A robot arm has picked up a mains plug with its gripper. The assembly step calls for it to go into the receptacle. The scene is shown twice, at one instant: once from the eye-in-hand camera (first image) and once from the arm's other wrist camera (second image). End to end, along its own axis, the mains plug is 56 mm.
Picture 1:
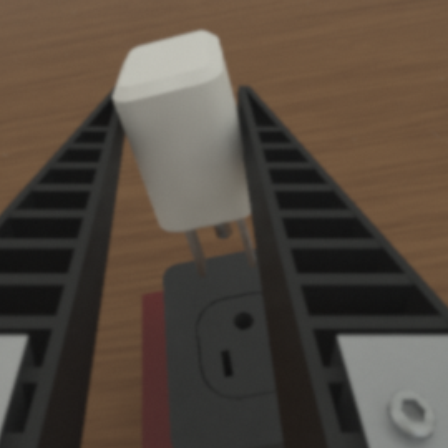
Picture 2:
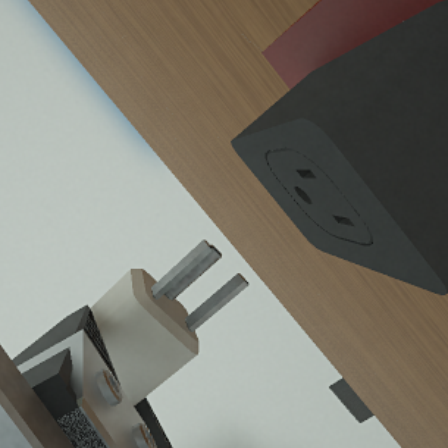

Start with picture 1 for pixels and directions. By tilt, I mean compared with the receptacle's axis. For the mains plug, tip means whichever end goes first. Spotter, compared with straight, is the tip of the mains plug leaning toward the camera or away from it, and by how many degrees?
Toward the camera, 4°

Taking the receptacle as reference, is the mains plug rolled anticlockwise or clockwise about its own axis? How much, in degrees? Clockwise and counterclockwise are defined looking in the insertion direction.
5° clockwise

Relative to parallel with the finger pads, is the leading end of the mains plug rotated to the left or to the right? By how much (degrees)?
16° right

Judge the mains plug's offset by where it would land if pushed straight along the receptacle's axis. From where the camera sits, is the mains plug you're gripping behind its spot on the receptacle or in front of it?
Behind

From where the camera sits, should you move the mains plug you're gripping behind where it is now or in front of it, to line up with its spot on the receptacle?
In front

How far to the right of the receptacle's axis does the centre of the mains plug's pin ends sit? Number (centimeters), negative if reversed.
-0.11

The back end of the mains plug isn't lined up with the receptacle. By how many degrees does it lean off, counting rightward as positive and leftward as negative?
-5°

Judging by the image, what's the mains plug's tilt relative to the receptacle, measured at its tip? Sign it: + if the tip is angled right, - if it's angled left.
5°
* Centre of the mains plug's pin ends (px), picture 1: (226, 249)
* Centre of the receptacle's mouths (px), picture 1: (247, 340)
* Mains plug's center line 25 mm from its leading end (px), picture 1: (202, 172)
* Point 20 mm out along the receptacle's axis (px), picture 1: (237, 288)
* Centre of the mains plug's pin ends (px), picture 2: (222, 255)
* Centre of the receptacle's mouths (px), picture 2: (313, 196)
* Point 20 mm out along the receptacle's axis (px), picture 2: (236, 256)
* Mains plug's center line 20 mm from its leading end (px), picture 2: (164, 306)
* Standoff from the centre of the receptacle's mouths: 2.17 cm
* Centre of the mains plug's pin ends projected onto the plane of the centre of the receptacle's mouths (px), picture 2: (296, 197)
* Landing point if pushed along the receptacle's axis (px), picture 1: (236, 305)
